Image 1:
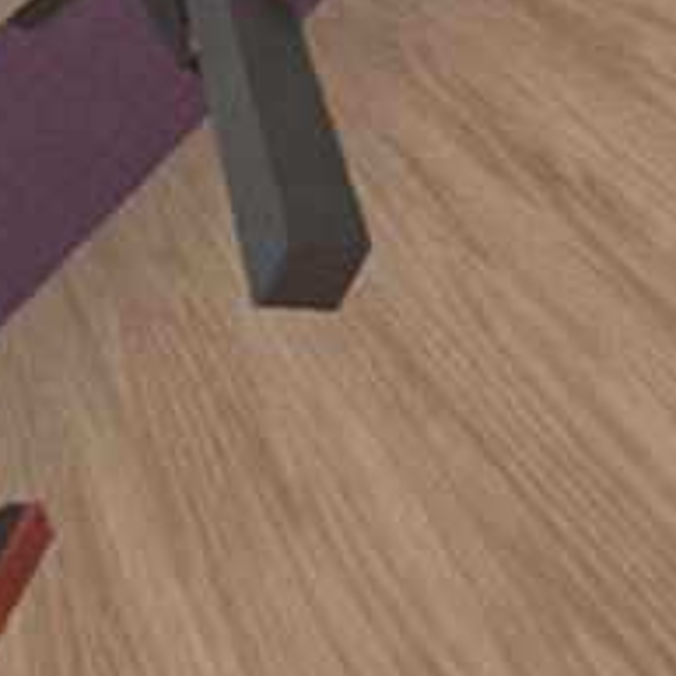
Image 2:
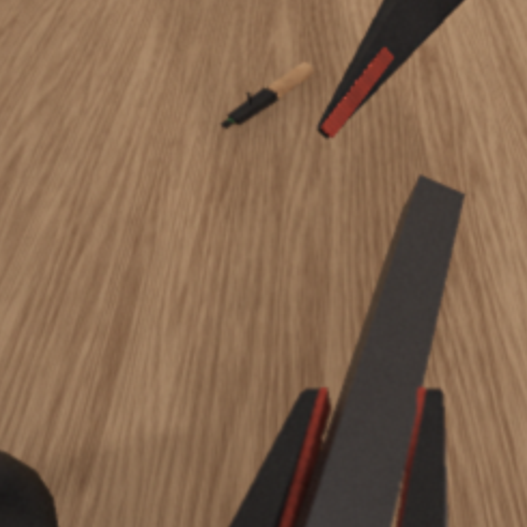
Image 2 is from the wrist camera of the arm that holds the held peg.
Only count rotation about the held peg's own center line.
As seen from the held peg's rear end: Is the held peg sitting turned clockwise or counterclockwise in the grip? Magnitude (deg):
clockwise, 26°
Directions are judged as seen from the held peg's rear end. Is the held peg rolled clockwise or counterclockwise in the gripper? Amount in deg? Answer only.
clockwise, 26°
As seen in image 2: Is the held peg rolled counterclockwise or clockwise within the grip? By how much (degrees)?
clockwise, 26°
